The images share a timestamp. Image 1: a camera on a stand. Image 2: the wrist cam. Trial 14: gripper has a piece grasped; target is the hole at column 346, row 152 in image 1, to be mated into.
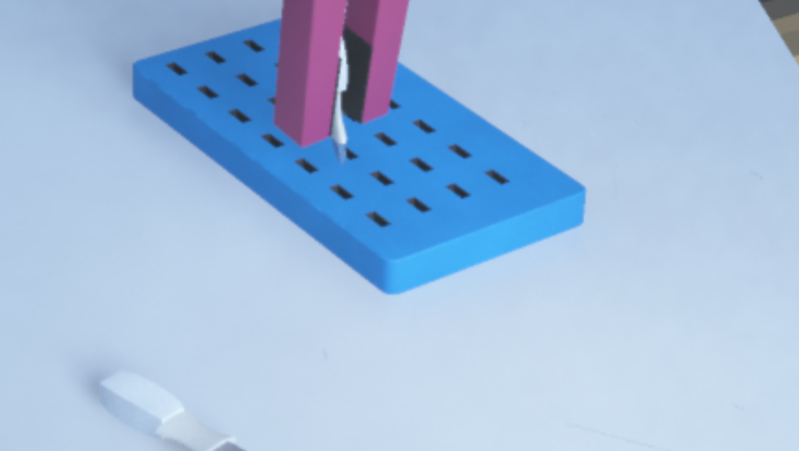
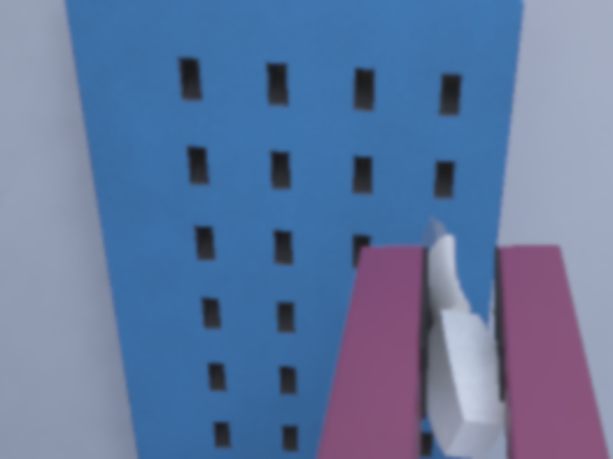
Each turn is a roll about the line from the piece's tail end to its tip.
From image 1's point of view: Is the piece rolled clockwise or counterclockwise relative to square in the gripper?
Clockwise

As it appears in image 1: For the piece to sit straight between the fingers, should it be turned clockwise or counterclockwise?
Counterclockwise
